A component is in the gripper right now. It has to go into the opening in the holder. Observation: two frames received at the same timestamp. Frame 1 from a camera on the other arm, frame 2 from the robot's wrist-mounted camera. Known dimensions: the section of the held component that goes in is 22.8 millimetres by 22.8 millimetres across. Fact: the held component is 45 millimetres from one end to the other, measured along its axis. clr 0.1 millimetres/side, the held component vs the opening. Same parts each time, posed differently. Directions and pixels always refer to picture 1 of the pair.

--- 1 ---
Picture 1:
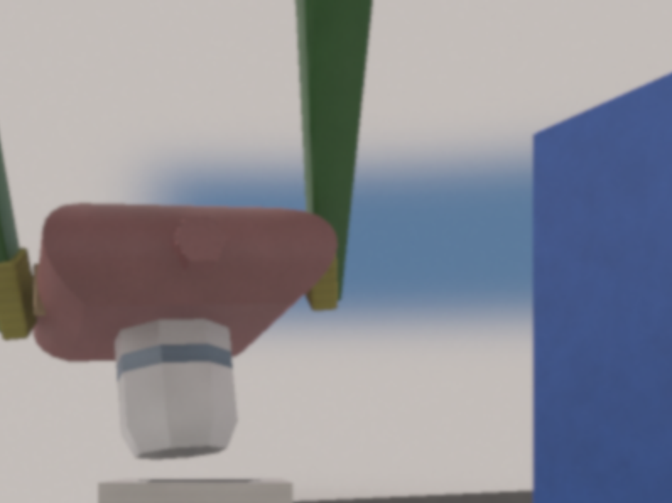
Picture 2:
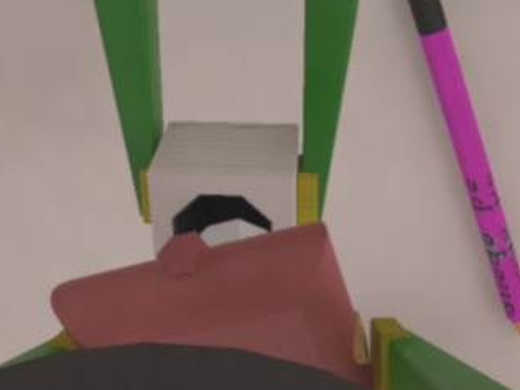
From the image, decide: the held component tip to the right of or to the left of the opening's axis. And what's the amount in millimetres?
Left, 3.9 mm

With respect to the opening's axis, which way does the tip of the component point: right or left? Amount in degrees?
Right, 5°

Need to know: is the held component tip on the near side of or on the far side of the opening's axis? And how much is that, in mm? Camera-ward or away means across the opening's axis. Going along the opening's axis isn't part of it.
0.0 mm

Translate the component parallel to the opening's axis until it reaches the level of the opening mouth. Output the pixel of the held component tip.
[180, 480]

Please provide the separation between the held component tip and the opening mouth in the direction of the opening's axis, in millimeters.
5.6 mm

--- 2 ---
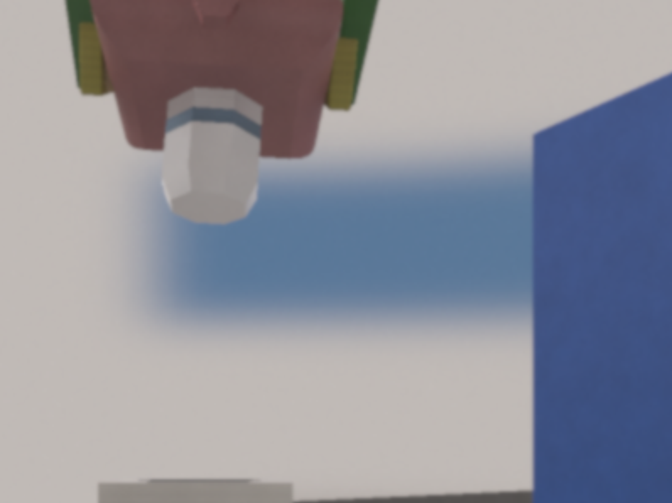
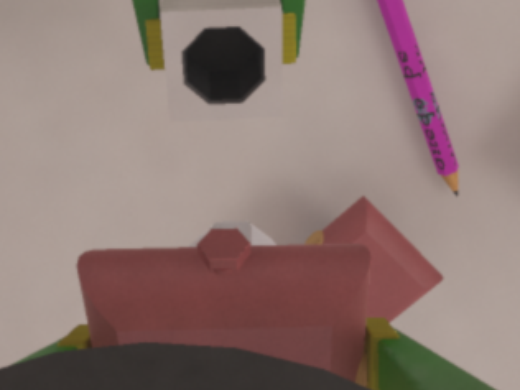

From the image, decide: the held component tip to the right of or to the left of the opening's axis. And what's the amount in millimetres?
Right, 1.7 mm

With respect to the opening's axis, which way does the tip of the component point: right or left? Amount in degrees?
Left, 4°

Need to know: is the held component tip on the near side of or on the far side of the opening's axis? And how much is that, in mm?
Far side, 22.5 mm

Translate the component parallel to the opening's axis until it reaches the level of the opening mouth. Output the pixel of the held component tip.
[207, 478]

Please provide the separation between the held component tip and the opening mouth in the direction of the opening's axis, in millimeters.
64.6 mm

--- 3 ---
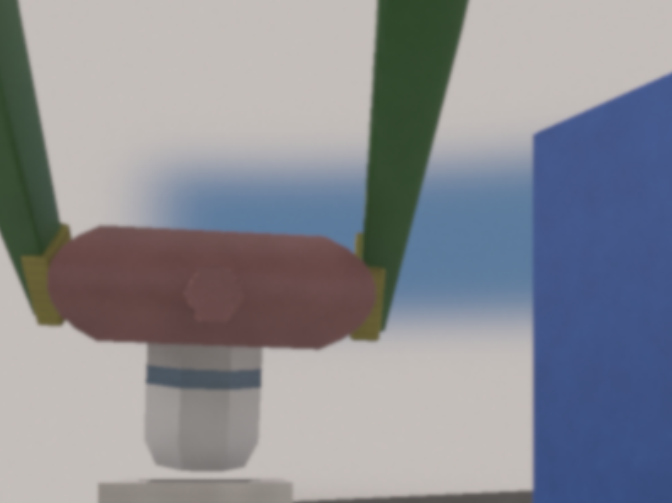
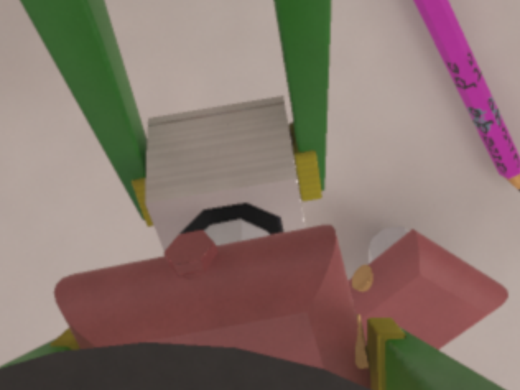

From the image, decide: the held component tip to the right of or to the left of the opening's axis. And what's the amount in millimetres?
0.0 mm

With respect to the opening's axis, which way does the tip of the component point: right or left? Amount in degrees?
Left, 2°

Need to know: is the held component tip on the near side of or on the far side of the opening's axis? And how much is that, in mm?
0.0 mm

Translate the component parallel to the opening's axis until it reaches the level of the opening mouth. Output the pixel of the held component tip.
[199, 480]

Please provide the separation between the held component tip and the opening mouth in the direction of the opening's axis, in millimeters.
3.7 mm
